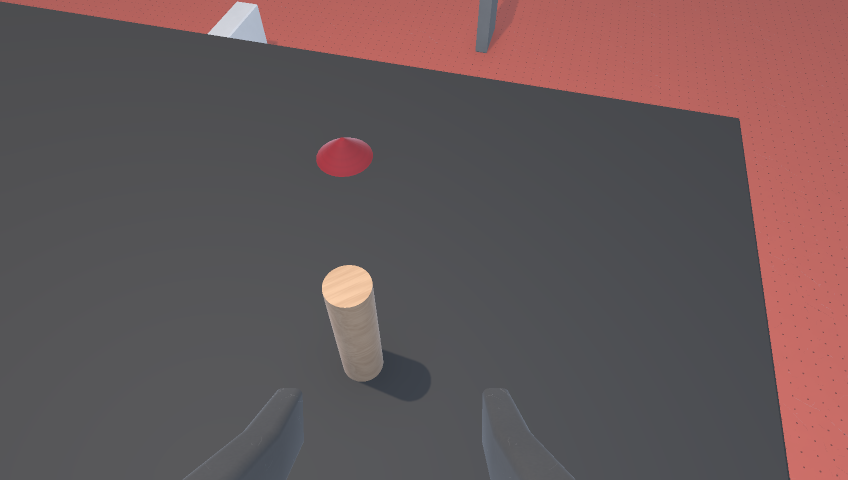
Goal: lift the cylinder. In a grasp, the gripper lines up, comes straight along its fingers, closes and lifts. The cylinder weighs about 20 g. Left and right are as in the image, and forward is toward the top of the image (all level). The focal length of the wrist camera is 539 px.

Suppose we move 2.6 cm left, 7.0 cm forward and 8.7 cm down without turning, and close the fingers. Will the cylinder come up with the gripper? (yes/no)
yes

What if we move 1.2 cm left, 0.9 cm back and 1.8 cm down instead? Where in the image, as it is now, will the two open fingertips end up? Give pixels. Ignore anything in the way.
(272, 465) and (441, 465)
